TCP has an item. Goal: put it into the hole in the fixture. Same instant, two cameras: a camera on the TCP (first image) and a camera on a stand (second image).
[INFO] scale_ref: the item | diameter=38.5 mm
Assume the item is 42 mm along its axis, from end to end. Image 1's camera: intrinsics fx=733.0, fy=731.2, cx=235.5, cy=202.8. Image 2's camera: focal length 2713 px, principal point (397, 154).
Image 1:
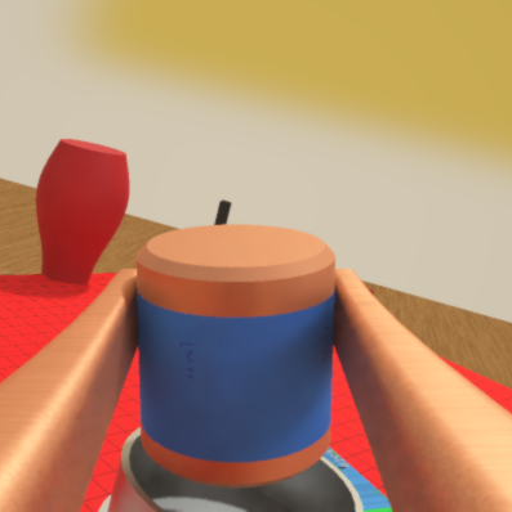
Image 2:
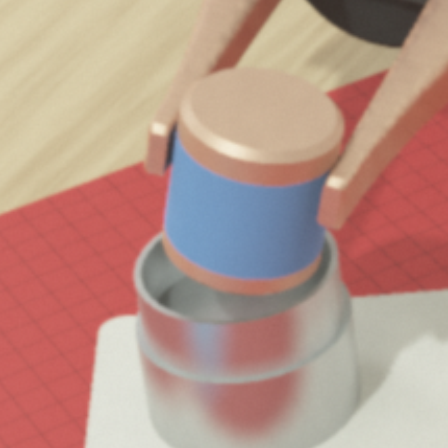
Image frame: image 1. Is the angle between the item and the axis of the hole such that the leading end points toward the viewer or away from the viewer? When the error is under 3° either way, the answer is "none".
Away
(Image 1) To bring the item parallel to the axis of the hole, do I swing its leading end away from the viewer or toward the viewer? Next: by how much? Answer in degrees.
4.1° toward
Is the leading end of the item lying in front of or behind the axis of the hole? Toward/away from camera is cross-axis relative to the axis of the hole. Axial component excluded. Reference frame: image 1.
Behind
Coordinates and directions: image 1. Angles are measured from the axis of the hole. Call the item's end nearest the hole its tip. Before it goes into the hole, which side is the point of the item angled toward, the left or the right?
It's angled toward the right.
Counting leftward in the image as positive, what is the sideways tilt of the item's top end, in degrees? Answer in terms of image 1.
13.4°
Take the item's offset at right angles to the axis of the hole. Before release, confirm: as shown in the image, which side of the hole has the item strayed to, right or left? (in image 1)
Left
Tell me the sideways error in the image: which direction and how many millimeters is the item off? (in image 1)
Left, 3 mm
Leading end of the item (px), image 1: (235, 440)
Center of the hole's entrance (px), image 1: (242, 475)
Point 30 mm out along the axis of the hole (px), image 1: (279, 337)
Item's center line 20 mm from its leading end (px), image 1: (235, 348)
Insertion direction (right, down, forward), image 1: [-0.24, 0.96, 0.14]
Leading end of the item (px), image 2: (241, 250)
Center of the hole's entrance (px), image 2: (236, 262)
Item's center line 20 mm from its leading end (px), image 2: (251, 183)
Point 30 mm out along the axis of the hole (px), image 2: (221, 159)
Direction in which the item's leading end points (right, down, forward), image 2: [-0.16, 0.81, 0.56]
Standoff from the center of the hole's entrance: 6 mm
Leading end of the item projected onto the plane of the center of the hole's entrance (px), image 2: (243, 270)
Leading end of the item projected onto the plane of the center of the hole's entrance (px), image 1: (229, 465)
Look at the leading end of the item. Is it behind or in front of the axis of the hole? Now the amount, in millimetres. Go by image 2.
4 mm in front
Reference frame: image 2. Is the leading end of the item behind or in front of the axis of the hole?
In front
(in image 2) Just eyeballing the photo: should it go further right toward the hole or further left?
It should go further left.
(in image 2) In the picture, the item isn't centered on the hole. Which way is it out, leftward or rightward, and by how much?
Rightward, 2 mm
